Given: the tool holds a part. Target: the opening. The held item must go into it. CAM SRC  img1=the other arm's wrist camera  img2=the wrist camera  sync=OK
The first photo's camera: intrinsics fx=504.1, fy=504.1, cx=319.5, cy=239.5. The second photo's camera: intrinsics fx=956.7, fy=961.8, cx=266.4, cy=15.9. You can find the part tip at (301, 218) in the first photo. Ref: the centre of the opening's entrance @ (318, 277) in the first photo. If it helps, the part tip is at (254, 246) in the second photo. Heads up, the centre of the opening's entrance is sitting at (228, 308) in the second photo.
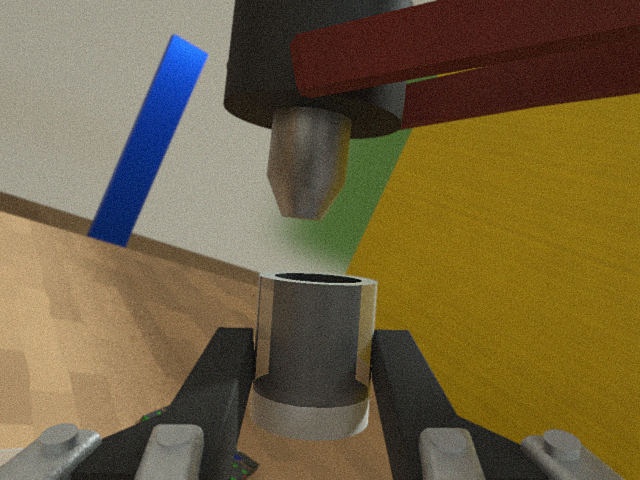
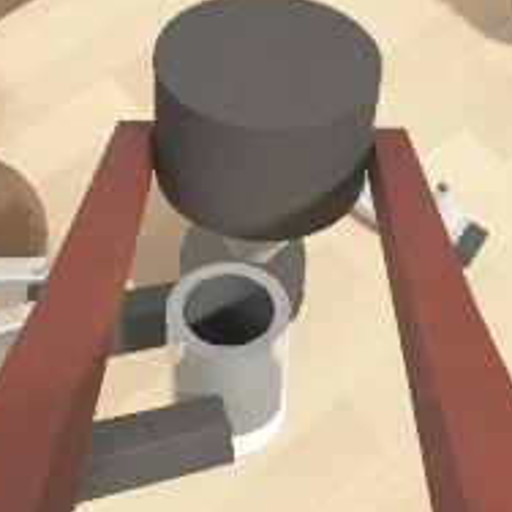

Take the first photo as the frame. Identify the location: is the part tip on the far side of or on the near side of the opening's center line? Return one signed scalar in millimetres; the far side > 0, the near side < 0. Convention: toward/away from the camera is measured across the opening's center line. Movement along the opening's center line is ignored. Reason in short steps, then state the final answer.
The first photo: tip at (301, 218), opening at (318, 277)
The second photo: tip at (254, 246), opening at (228, 308)
Let g be the gap along the axis, d the offset away from the first photo's camera, and s the offset to the right in the first photo
s ≈ -4.6 mm
In the first photo it looks 13.3 mm out along the axis: 1.0 g + 0.09 d = 13.3
In the second photo it looks 5.0 mm across the axis (right is positive): 1.0 d + 0.07 s = 5.0
Solving: g = 12.8 mm, d = 5.3 mm
So: 5.3
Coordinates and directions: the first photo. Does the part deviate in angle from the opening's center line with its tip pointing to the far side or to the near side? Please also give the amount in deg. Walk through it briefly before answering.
If it were straight, the part would be seen about 91° from end-on
It's seen about 93° from end-on
Its back end leans 93 - 91 = 2° to the far side, so its tip points to the near side
So: 2 deg to the near side
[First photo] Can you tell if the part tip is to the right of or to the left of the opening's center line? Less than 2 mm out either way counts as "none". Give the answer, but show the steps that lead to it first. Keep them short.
Tip at (301, 218), opening at (318, 277)
Gap along the axis ≈ 12.8 mm
Pushed straight in, it lands at (297, 274)
Its miss has a component of 20.7 px left
Scale that way ≈ 4.48 px/mm
Offset = 20.7 / 4.48 = 4.6 mm
So: Left
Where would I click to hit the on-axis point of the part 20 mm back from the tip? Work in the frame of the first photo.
(311, 131)
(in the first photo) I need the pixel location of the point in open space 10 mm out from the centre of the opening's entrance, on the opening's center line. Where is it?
(321, 232)
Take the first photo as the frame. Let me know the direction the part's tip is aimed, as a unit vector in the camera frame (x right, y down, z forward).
[-0.11, 0.99, -0.01]
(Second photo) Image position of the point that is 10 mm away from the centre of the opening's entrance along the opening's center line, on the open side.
(229, 274)
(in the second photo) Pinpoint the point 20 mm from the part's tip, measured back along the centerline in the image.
(259, 173)
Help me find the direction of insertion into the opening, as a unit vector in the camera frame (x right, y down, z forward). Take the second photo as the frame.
[-0.03, 0.85, 0.52]
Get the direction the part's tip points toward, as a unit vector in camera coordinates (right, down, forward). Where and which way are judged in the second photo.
[-0.06, 0.83, 0.56]
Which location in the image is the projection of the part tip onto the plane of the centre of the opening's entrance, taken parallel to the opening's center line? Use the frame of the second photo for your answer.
(252, 290)
